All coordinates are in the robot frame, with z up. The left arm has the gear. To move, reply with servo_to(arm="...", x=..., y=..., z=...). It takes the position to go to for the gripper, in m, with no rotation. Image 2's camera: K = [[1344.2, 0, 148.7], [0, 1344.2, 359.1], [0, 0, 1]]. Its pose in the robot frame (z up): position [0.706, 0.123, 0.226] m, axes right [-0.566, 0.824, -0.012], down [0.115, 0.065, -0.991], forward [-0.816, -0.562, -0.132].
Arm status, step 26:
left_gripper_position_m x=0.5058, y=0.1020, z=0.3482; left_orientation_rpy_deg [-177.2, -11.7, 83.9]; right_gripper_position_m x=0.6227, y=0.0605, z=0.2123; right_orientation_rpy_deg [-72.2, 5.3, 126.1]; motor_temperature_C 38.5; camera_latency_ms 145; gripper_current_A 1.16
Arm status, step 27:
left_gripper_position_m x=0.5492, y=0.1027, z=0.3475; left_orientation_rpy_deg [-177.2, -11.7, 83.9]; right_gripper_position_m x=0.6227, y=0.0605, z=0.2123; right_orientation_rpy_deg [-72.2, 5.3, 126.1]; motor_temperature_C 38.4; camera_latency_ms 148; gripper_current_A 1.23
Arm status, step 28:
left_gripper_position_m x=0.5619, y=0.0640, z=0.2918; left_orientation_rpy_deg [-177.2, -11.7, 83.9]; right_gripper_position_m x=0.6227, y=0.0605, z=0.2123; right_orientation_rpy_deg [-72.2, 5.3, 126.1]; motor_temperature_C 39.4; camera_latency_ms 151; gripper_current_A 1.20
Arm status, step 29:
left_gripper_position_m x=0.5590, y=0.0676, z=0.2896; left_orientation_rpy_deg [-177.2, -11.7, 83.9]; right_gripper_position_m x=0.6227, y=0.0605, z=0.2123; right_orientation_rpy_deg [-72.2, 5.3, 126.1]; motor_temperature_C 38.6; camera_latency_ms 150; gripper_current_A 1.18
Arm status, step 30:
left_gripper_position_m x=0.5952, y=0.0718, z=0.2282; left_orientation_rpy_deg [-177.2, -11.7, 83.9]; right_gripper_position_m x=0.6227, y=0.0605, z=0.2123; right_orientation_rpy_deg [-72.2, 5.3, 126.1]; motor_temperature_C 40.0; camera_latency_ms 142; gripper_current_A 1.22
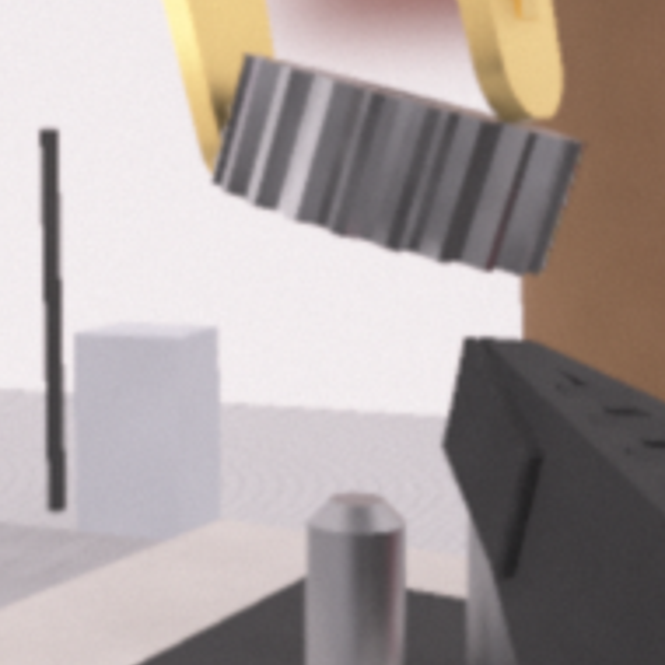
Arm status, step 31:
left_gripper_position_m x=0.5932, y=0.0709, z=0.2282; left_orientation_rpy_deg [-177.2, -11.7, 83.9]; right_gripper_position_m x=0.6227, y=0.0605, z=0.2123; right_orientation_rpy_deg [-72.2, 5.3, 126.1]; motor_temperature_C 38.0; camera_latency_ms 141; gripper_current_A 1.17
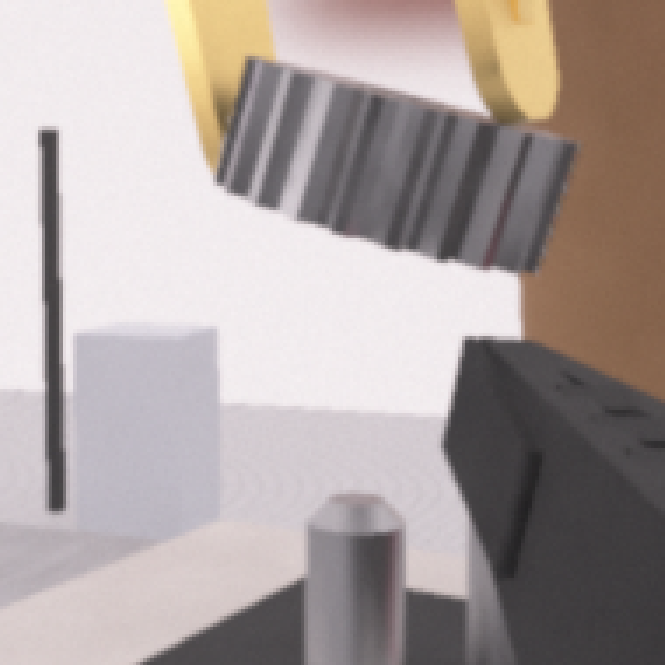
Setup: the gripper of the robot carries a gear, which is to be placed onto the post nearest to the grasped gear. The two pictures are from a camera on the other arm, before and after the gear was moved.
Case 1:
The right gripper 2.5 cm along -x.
servo_to(arm="right", x=0.5977, y=0.0605, z=0.2123)
